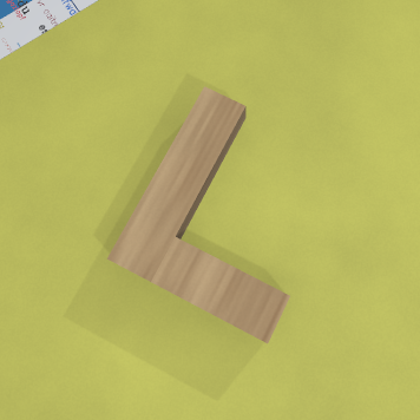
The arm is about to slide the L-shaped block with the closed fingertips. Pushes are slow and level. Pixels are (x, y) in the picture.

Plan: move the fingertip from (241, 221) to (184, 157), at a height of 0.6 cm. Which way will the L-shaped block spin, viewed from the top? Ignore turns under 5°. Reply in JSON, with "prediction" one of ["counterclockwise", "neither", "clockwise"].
{"prediction": "counterclockwise"}
